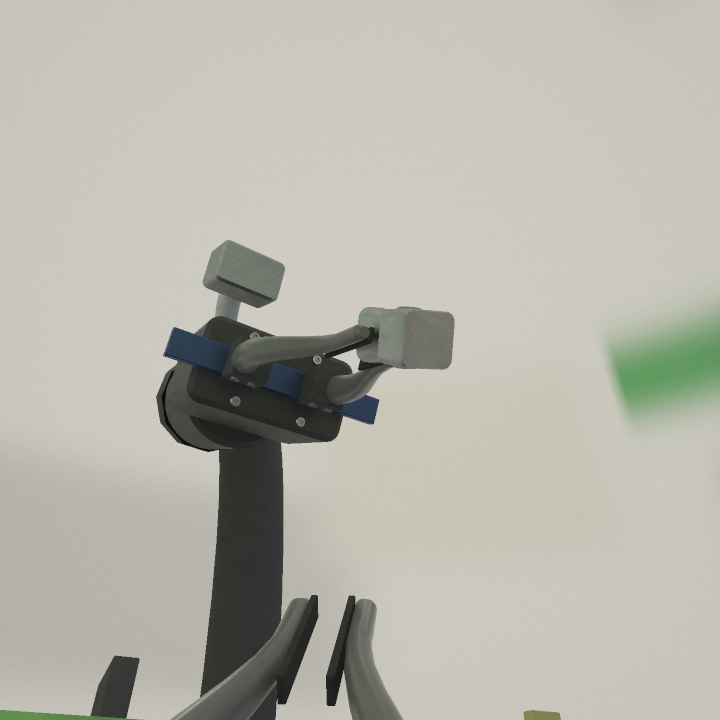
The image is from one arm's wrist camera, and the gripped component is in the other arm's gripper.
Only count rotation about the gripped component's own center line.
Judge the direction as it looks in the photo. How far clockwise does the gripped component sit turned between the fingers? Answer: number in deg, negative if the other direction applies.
-17

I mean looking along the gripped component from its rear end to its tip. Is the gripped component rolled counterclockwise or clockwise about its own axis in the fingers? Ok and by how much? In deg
17 deg clockwise
